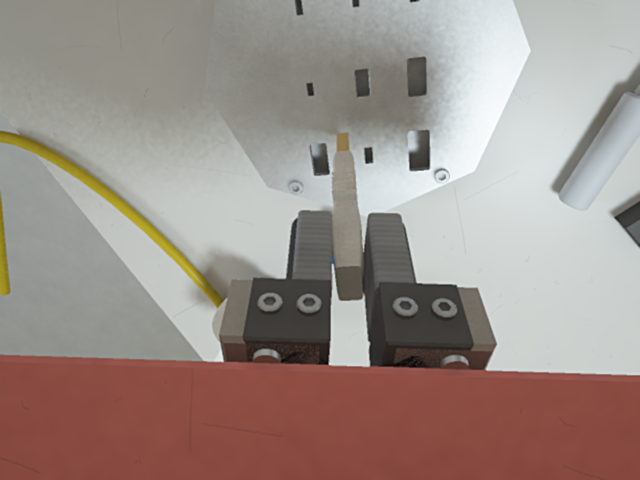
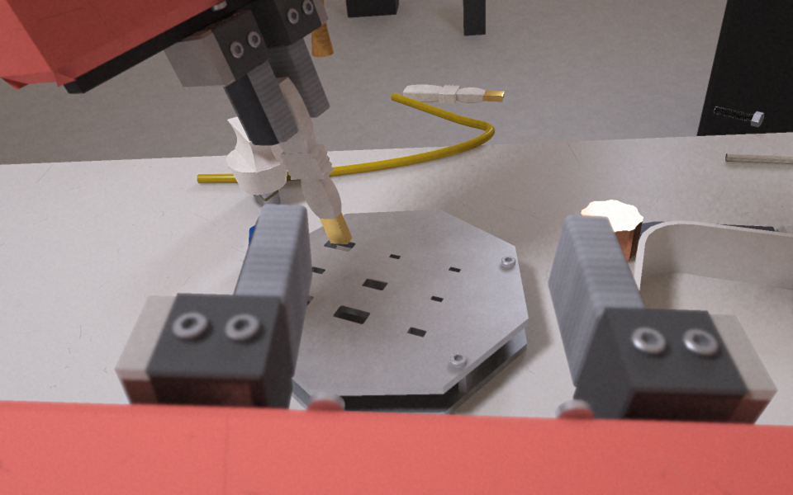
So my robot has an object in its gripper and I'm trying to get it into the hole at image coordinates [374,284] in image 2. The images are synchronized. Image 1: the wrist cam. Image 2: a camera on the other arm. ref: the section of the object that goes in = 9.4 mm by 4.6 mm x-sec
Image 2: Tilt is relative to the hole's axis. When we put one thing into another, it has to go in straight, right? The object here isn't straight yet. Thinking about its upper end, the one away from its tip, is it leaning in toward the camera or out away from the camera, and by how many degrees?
Out away from the camera, 3 degrees.
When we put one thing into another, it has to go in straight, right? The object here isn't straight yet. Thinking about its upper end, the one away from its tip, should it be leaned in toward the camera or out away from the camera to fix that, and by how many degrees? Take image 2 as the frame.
In toward the camera, 3 degrees.
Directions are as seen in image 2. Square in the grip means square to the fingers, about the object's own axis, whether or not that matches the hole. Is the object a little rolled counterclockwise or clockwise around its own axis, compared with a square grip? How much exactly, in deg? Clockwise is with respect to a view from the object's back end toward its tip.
counterclockwise, 8°
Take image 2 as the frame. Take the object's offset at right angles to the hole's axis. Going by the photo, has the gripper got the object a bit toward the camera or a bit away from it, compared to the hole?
A bit away from the camera, 18 mm.
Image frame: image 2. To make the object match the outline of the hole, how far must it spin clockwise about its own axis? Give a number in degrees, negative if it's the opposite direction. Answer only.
-2
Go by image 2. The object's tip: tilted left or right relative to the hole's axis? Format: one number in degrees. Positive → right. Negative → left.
12
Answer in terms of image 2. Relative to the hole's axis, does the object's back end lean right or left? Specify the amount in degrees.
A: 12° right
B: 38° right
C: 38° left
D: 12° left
D
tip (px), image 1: (343, 143)
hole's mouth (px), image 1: (362, 83)
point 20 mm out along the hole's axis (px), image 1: (360, 94)
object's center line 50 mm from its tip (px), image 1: (346, 224)
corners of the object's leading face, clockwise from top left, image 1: (336, 133), (348, 132), (349, 153), (338, 154)
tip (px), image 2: (341, 240)
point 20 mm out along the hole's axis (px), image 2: (369, 246)
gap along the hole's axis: 13 mm
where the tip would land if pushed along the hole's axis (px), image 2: (345, 263)
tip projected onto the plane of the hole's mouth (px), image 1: (345, 134)
